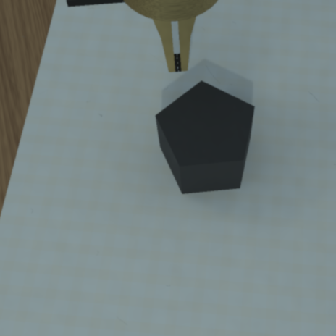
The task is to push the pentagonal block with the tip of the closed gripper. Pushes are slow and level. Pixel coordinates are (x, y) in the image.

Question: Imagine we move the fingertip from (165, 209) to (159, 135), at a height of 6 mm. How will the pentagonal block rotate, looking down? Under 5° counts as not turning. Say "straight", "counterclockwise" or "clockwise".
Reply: clockwise
